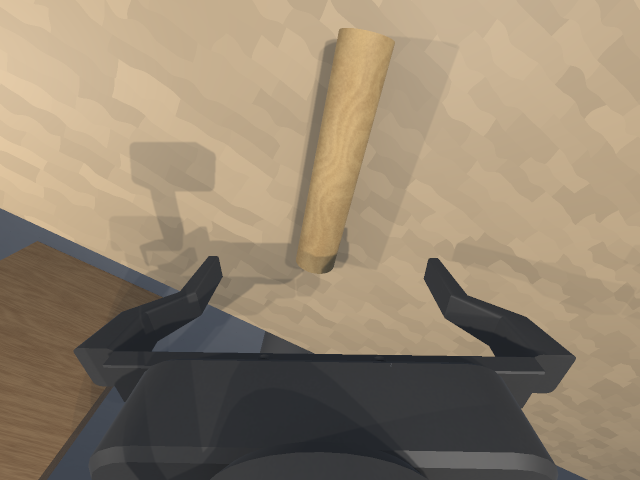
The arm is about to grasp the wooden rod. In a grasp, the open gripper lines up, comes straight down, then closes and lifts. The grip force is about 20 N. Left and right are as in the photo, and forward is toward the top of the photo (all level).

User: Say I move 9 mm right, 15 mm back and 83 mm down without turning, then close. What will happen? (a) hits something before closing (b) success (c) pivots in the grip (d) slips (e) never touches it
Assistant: b
